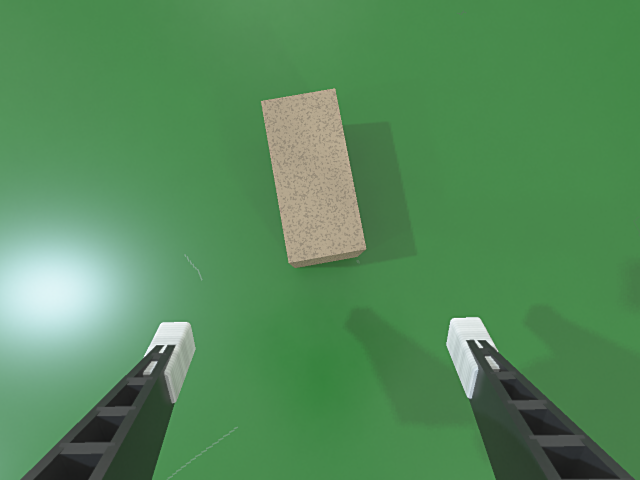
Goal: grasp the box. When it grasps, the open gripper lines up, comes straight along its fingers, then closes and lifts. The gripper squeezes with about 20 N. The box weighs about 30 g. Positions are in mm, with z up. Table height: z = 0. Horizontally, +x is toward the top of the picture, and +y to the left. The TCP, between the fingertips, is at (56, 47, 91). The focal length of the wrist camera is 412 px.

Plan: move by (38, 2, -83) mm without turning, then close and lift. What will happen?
It's held firmly, and lifts cleanly.

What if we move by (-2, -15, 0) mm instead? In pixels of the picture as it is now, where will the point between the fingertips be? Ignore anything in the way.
(368, 340)

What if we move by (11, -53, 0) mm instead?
(482, 301)

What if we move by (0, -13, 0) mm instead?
(361, 334)

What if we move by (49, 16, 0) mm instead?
(275, 187)

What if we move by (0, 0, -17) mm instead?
(320, 329)

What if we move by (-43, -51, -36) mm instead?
(447, 433)

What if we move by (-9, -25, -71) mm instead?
(372, 337)
